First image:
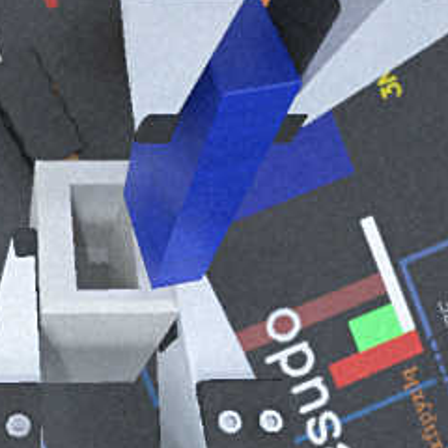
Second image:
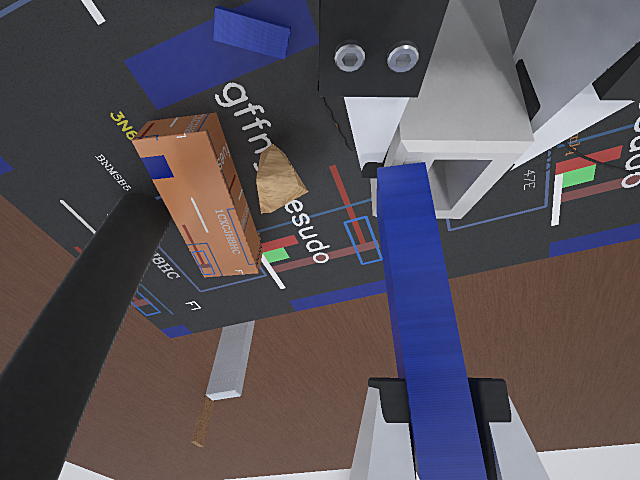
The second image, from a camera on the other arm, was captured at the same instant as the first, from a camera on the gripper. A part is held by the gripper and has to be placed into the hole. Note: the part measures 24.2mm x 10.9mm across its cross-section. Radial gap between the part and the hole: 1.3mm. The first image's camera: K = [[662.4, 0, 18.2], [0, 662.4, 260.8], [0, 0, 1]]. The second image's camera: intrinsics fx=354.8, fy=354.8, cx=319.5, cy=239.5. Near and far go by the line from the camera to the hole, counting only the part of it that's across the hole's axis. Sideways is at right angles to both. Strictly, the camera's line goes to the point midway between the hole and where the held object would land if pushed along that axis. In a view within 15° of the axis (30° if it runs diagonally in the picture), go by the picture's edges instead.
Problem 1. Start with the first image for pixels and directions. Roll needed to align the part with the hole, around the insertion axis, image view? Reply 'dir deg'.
cw 9
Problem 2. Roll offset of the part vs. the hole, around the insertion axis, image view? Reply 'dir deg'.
ccw 9
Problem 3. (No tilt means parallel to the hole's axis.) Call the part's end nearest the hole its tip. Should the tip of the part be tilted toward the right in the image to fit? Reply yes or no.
no
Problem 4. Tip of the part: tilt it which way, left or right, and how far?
3° to the left
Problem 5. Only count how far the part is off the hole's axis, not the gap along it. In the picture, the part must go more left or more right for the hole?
More left
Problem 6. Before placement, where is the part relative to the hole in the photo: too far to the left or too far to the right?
It's too far to the right.
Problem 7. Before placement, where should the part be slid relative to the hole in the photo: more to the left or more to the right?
It should be slid more to the left.
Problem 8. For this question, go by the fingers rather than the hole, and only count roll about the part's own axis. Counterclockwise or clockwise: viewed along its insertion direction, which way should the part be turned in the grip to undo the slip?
It should be turned clockwise in the grip.
